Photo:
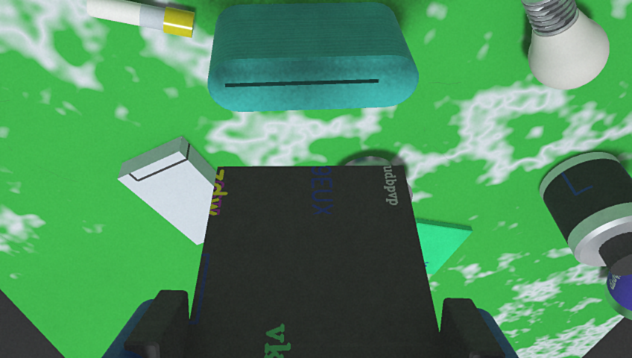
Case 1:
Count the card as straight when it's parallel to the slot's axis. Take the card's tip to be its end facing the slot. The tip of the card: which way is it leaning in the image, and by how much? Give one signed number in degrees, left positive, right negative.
-3°
